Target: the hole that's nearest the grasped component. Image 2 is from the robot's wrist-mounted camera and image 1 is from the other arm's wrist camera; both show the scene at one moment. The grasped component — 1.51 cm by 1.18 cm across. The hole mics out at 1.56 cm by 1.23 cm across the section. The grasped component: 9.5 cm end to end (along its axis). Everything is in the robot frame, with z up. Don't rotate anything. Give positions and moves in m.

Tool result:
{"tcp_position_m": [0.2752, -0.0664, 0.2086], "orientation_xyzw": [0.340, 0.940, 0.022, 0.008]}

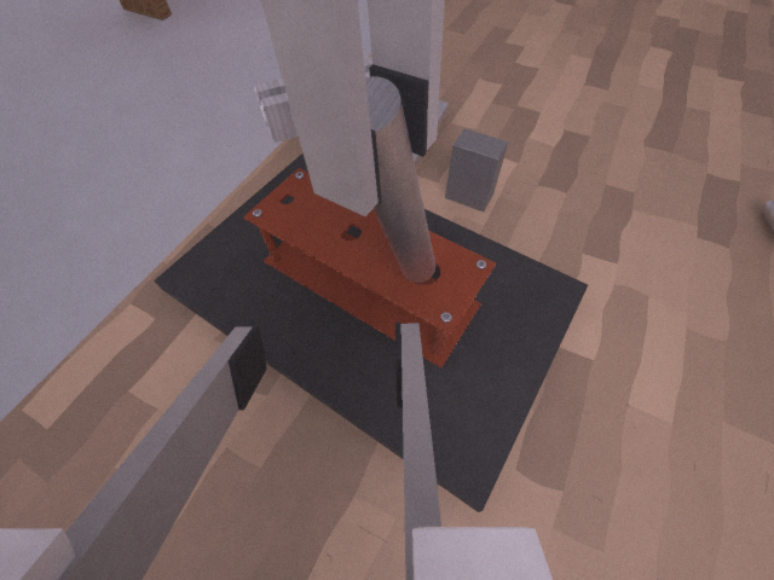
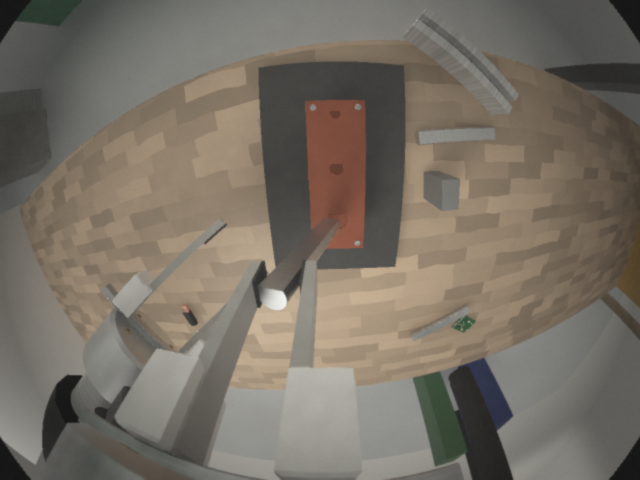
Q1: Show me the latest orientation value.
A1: [0.340, 0.940, 0.022, 0.008]
